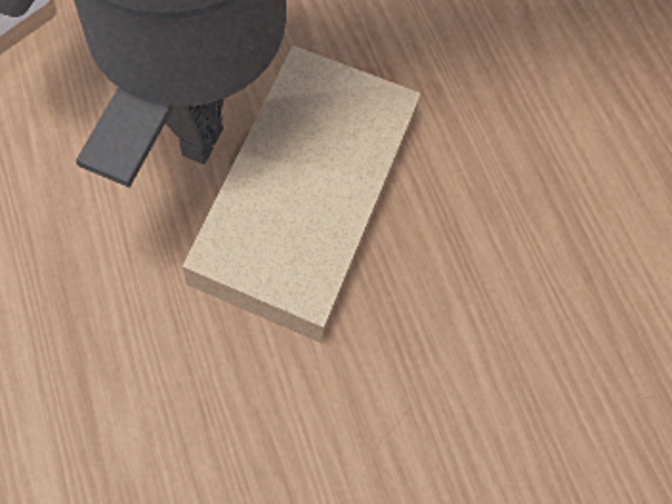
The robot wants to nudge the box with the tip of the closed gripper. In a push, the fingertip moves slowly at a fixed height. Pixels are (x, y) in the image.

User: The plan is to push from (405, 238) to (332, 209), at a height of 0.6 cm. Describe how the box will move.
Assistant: It slides along with almost no turn.
